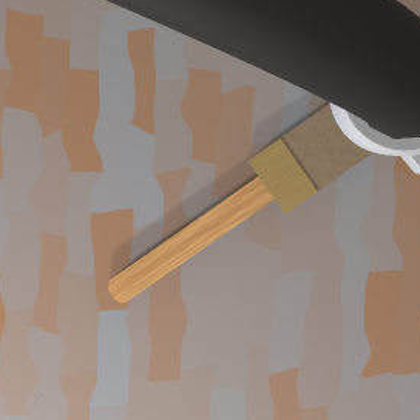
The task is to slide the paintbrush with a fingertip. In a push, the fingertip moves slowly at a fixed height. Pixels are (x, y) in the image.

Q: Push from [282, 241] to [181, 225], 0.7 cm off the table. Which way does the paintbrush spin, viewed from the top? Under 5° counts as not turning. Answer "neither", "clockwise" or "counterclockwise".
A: clockwise
